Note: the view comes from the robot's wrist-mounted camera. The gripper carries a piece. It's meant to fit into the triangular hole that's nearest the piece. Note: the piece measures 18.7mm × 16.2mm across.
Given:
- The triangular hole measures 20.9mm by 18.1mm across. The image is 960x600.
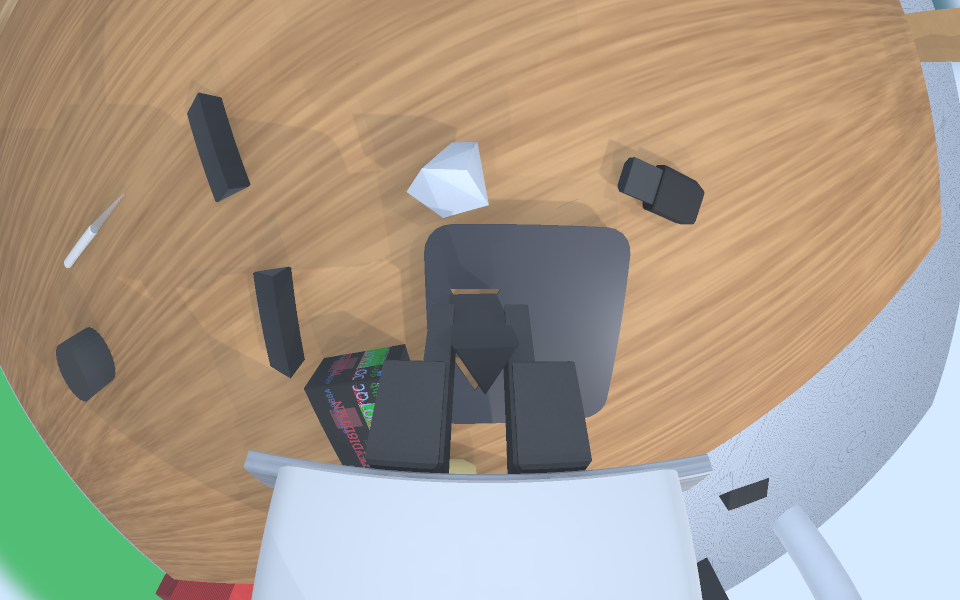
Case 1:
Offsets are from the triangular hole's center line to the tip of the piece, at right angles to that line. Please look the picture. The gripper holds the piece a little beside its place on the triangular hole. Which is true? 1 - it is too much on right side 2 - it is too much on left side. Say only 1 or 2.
2

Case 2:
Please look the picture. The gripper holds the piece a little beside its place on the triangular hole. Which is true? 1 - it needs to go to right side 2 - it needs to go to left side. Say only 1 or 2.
1

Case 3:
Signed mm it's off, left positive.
1 mm

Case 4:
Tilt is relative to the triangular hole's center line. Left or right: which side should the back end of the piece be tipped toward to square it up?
Left

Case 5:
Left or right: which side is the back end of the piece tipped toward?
Right

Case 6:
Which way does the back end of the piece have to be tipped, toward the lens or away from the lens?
Away from the lens
